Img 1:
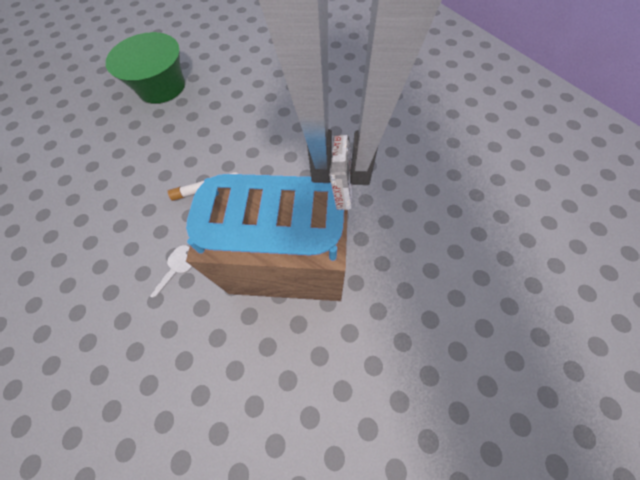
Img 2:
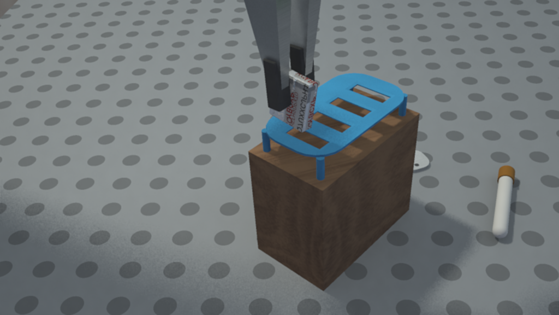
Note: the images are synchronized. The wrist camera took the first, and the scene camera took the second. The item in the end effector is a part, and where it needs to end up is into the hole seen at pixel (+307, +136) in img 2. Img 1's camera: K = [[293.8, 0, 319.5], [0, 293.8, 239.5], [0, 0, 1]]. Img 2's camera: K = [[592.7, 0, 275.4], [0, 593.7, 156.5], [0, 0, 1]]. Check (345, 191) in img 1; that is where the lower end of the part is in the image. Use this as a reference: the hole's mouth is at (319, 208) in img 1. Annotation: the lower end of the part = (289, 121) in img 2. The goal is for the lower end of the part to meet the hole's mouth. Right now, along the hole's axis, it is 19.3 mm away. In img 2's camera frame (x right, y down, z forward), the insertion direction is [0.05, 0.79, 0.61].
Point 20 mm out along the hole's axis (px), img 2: (306, 108)
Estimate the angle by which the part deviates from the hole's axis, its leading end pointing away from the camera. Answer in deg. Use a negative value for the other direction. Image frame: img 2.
-3
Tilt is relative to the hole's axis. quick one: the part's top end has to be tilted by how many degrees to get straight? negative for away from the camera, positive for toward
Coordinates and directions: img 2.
+3°
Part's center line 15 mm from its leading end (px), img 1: (342, 173)
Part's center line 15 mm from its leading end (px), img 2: (292, 99)
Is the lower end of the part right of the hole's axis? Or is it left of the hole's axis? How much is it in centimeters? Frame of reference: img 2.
1.00 cm left
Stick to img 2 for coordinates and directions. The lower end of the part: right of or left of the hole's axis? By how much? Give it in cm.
1.00 cm left
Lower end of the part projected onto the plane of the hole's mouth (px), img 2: (291, 148)
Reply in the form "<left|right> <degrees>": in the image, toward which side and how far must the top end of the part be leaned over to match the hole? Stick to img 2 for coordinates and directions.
left 9
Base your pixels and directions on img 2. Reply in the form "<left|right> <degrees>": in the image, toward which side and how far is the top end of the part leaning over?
right 9
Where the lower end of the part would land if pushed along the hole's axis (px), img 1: (344, 208)
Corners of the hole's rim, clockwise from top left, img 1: (313, 189), (328, 190), (325, 228), (310, 227)
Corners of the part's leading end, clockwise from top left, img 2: (271, 114), (278, 111), (309, 128), (301, 132)
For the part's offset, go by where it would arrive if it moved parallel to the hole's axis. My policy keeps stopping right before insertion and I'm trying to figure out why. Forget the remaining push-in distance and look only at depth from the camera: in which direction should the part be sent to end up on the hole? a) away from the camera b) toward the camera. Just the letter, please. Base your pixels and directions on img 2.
a
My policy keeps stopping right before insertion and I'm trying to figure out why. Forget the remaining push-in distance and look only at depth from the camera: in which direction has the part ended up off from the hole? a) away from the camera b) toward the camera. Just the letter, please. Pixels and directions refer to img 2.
b
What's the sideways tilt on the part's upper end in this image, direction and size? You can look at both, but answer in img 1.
Left, 8°
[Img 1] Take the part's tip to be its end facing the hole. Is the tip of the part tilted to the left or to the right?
The tip is tilted to the right.
